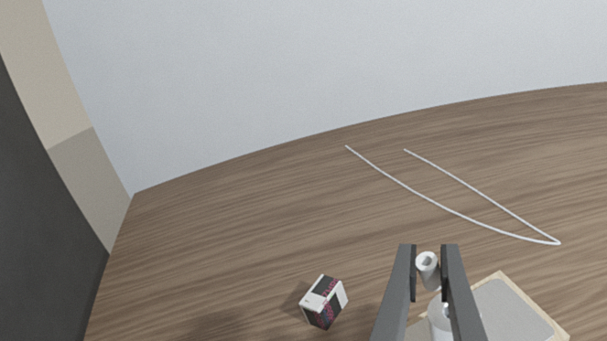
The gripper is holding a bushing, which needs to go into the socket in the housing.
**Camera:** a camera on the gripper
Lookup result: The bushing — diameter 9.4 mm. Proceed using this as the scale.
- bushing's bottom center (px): [433, 282]
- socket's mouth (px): [454, 310]
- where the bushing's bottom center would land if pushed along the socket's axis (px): [436, 304]

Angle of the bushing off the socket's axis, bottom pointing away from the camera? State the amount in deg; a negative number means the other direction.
+12

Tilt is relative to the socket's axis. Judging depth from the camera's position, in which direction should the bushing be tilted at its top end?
Away from the camera's position
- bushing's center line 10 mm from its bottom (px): [429, 271]
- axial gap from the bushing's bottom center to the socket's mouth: 16.0 mm

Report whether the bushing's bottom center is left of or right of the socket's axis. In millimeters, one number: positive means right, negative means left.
-8.3

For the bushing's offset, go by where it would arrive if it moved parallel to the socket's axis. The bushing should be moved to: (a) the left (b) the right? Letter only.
b
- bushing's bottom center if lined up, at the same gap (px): [452, 288]

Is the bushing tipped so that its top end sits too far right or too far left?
left

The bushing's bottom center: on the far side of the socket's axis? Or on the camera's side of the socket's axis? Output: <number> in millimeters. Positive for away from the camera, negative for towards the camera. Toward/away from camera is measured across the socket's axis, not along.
+4.3
